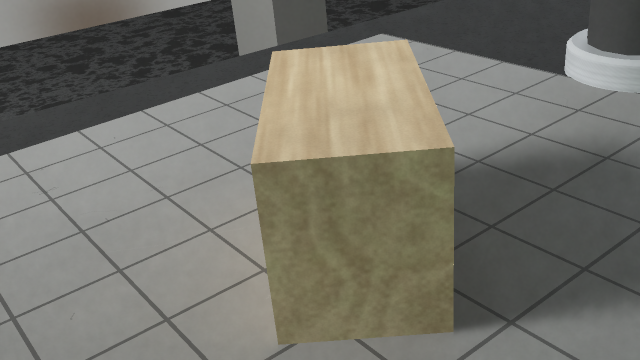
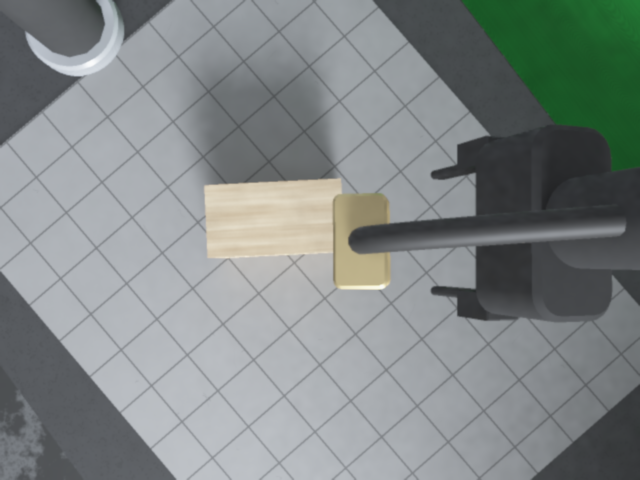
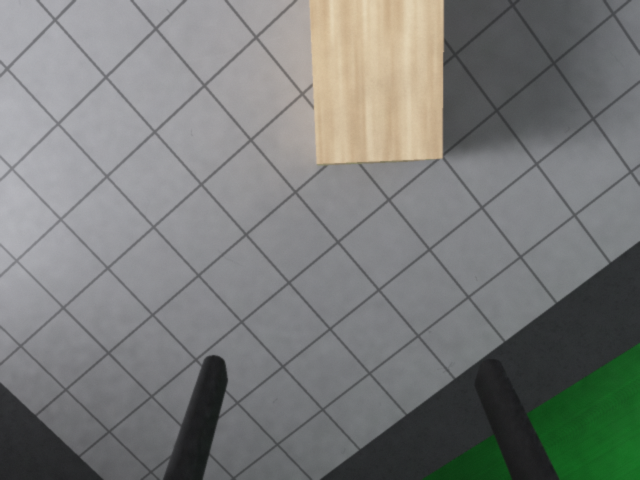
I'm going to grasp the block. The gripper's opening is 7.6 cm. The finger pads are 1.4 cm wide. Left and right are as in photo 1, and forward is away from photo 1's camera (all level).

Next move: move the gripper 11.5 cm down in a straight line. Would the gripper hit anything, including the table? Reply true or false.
false
